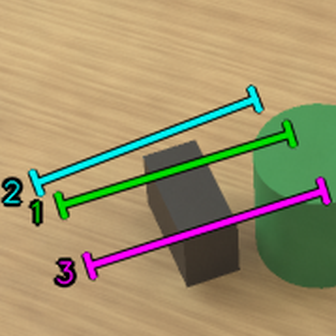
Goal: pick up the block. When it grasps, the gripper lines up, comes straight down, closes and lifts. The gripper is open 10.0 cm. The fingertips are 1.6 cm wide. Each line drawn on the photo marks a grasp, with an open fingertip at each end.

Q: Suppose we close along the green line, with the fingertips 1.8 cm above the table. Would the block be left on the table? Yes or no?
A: No
